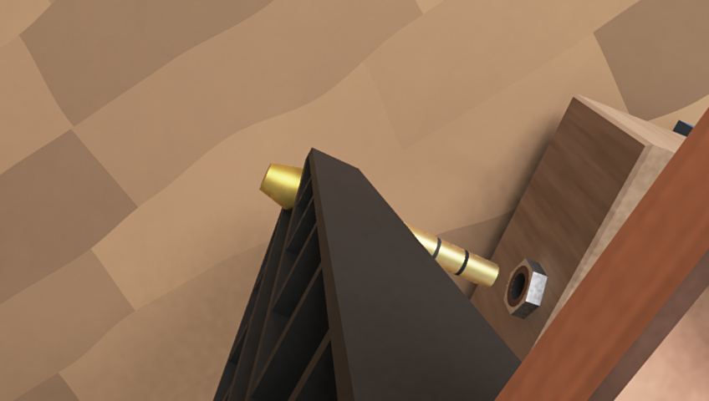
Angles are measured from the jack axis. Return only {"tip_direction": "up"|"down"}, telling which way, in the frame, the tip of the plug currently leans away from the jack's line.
{"tip_direction": "down"}

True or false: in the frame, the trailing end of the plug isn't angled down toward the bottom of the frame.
True

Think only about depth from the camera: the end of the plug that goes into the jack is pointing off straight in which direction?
Away from the camera

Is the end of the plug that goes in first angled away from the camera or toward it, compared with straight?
away
